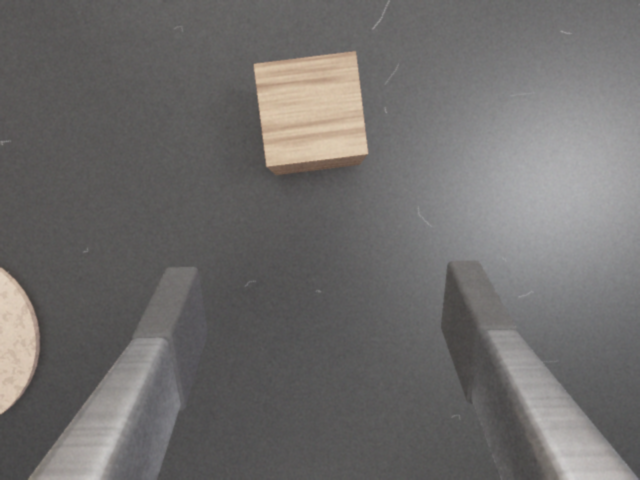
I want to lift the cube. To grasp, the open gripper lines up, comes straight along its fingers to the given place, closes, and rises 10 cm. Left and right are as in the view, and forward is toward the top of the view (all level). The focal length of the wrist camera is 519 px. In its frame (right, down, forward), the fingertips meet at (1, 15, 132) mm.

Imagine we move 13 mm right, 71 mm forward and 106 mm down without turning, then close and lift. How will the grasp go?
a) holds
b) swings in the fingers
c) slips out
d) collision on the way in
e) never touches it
d
